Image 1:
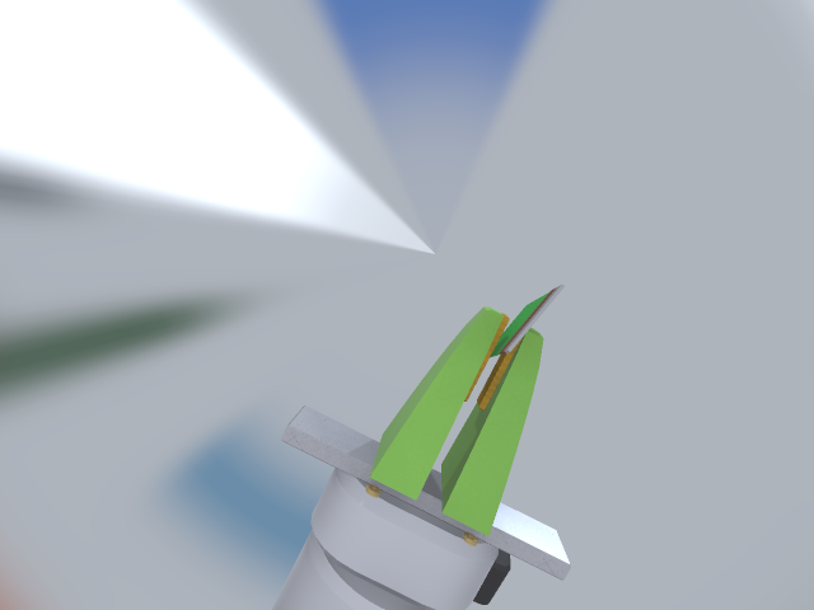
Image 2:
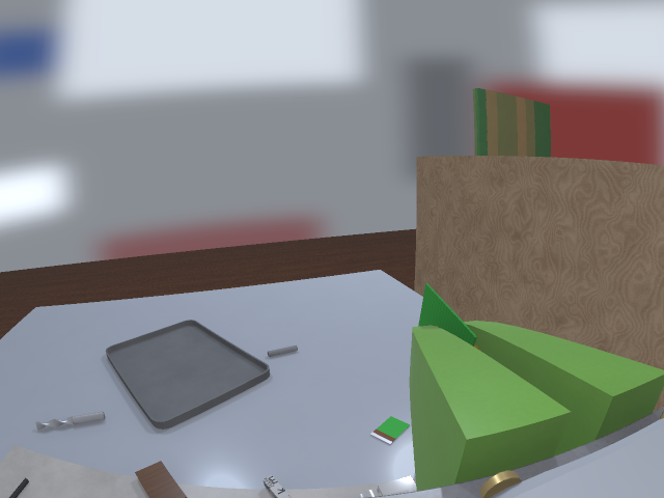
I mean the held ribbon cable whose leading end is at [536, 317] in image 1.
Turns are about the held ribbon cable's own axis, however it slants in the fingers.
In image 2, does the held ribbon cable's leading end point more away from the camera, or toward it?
away

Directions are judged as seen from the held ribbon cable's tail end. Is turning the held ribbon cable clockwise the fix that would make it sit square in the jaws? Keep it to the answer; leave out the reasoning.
yes

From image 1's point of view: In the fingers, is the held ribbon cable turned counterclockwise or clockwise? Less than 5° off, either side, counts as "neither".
clockwise
